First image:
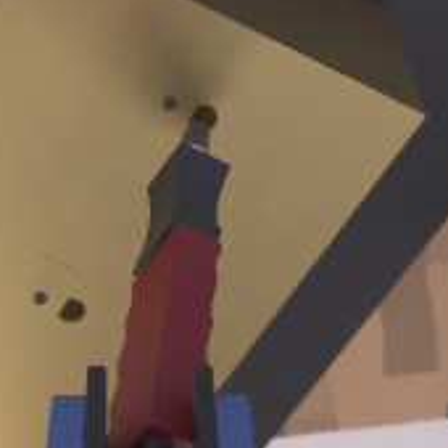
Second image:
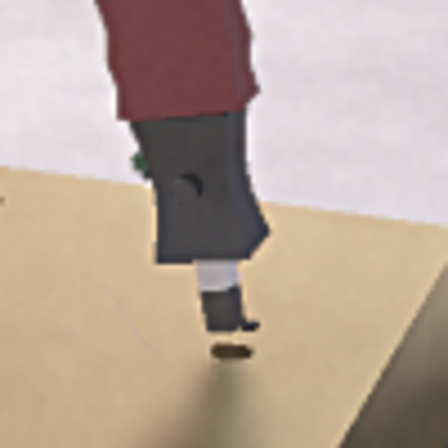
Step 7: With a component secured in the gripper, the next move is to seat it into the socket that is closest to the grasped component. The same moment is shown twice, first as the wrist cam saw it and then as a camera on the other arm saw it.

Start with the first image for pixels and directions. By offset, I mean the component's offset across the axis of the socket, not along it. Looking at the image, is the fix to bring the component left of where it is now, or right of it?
The fix is to bring it right.
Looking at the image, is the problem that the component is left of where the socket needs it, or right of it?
It's left of it.
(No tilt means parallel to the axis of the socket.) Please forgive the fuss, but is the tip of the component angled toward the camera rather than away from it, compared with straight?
Yes
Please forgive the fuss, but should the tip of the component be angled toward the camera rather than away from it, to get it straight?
No
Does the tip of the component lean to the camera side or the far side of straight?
It leans to the camera side, by 7°.
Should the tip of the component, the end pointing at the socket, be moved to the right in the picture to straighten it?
No
